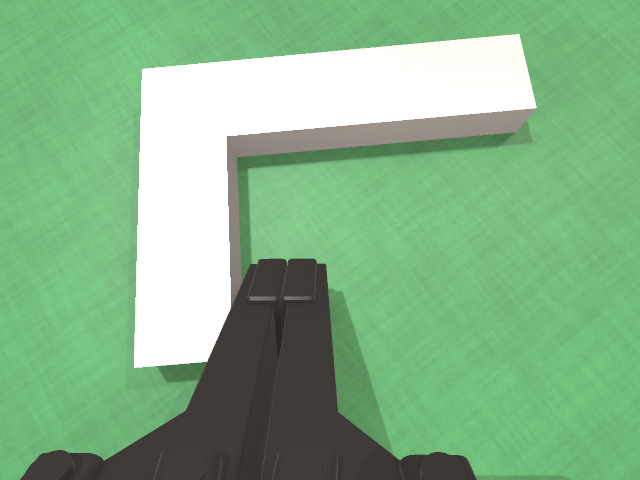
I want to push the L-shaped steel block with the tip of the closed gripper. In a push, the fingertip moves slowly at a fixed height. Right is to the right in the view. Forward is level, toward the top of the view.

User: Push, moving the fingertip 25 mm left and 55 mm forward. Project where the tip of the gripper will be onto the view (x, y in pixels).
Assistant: (199, 89)

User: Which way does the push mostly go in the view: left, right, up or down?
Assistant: up

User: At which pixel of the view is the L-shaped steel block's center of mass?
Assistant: (286, 150)

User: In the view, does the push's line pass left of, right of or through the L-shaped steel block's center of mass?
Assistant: Left of it

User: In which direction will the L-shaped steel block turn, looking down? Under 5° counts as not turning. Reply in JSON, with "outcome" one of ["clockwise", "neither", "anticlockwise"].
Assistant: {"outcome": "clockwise"}
